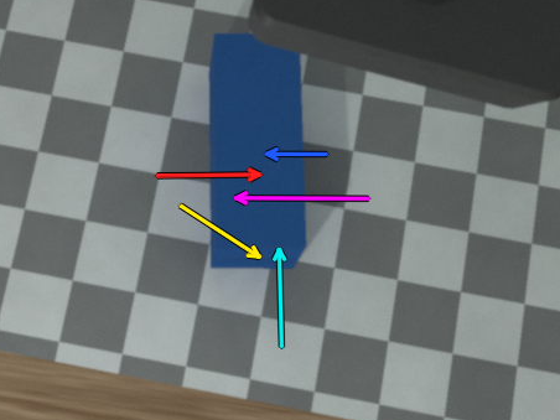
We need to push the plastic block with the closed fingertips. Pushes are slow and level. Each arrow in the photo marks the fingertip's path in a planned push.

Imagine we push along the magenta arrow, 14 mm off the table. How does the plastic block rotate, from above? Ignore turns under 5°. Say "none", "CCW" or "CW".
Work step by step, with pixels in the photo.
The push goes from (367, 198) to (236, 197).
In the photo, it goes mostly left.
The center of mass is at (254, 153). Projected to the push's height, it's at (252, 158).
The push's line passes below the center of mass.
Pushing left, below the center of mass, turns it clockwise.
Answer: CW
